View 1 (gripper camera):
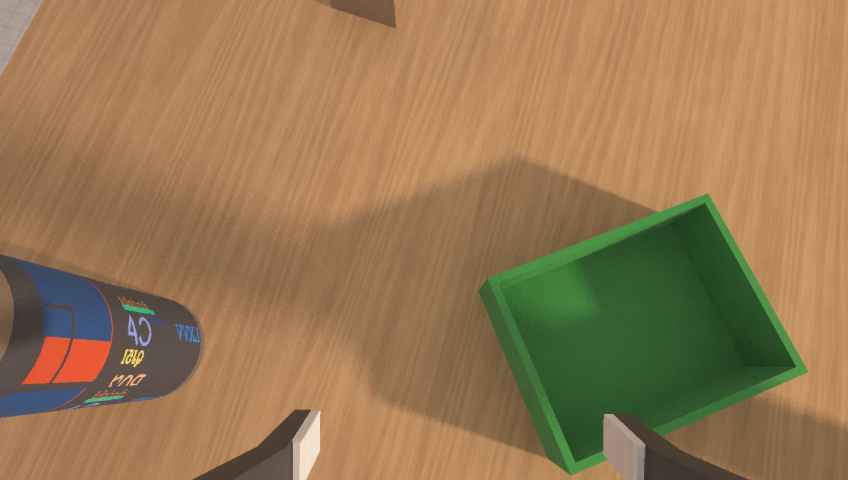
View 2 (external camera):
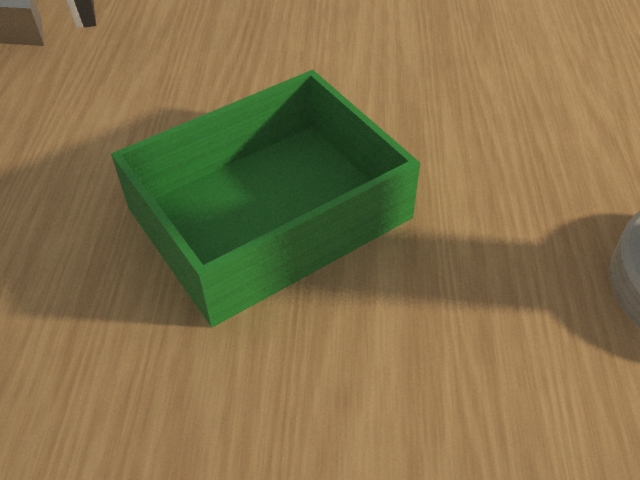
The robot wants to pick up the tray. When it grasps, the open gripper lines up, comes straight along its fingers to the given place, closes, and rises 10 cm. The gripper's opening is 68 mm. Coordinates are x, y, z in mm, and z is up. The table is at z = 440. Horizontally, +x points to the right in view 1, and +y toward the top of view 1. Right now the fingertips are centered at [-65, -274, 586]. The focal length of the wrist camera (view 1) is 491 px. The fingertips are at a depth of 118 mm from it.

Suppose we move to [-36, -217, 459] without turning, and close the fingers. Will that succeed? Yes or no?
Yes

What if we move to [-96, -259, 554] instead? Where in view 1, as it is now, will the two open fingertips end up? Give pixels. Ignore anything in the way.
[245, 364] and [462, 367]

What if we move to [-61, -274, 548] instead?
[357, 415] and [572, 417]

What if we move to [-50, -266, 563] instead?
[391, 390] and [623, 393]

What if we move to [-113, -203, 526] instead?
[238, 220] and [410, 222]

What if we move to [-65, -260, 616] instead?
[293, 368] and [651, 372]

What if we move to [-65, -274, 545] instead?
[346, 414] and [556, 416]
